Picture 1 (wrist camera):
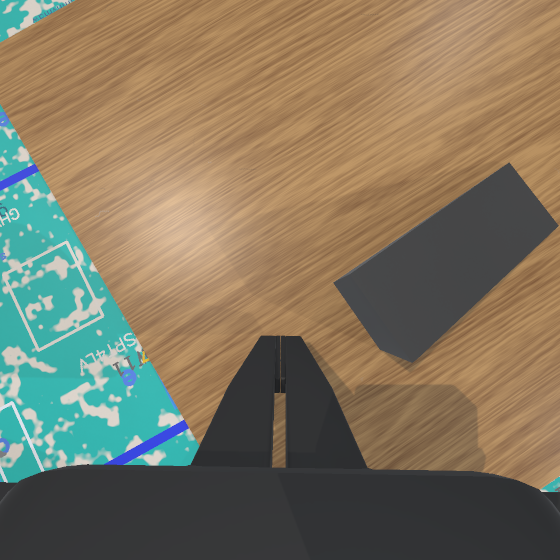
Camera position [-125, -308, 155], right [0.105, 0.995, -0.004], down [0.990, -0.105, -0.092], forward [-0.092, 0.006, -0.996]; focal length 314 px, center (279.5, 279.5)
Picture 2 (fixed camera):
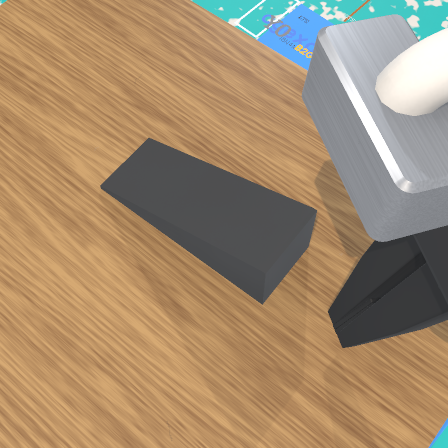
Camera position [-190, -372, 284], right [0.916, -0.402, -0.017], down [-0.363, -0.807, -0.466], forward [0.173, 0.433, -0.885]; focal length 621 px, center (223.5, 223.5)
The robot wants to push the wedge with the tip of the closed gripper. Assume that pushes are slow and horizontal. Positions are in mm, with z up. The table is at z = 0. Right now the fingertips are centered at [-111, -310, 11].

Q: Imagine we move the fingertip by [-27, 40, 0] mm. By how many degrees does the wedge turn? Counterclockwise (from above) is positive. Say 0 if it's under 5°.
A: -6

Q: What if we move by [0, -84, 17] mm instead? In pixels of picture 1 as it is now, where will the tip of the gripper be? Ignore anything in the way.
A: [69, 368]

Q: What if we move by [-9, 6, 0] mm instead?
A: [292, 320]
